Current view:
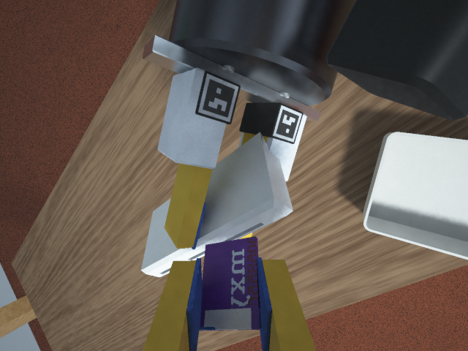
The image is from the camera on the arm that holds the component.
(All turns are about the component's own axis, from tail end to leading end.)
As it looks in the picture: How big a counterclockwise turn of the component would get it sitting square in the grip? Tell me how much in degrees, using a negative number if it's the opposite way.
-26.8
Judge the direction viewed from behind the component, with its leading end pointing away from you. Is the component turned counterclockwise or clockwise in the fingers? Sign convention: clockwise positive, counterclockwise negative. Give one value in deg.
-26.8
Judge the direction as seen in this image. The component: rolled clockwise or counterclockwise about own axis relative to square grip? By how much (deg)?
counterclockwise, 26.8°
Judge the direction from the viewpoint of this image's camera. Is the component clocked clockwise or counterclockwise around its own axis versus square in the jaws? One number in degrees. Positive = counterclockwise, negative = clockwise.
26.8
